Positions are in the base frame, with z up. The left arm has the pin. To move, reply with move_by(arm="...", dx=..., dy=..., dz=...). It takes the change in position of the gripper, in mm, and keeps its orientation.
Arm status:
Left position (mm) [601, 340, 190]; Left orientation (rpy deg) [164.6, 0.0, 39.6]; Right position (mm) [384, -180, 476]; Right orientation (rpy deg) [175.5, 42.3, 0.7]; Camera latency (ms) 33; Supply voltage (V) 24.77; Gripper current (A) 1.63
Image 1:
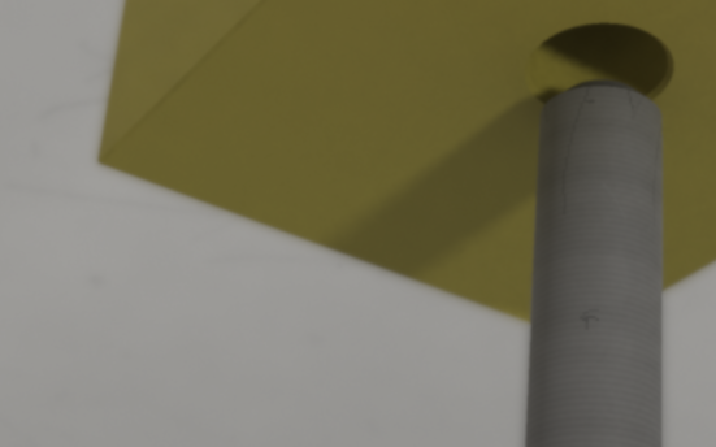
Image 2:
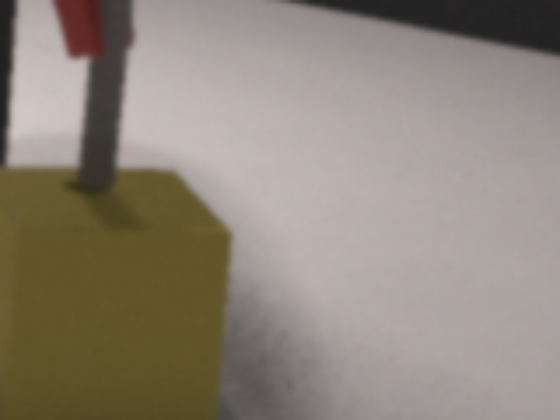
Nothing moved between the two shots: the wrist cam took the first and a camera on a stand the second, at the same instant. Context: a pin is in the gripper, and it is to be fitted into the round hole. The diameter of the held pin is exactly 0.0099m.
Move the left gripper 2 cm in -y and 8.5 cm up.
move_by(arm="left", dx=0, dy=-20, dz=85)
